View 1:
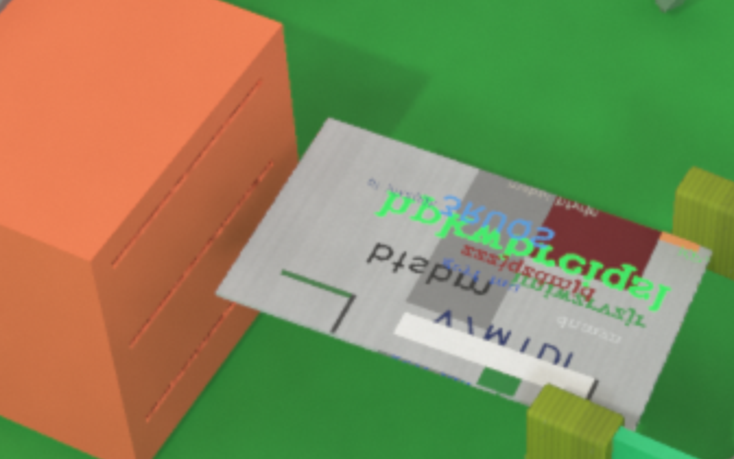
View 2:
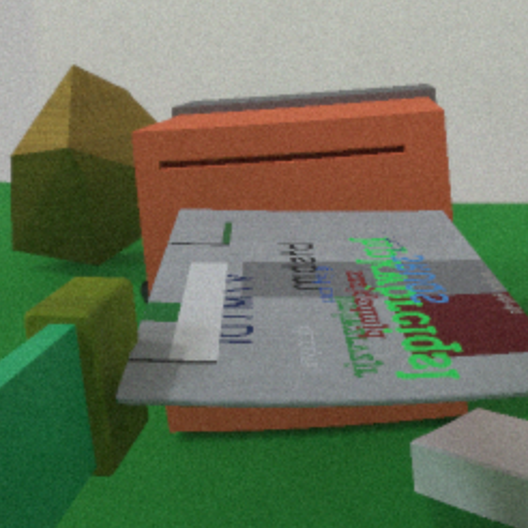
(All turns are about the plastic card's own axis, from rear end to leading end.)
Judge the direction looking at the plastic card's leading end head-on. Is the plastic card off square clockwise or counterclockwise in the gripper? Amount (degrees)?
5 deg counterclockwise

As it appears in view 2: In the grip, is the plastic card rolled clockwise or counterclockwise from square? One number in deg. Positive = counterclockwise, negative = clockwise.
-5

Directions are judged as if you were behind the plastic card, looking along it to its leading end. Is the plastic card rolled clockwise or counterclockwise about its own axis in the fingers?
Clockwise
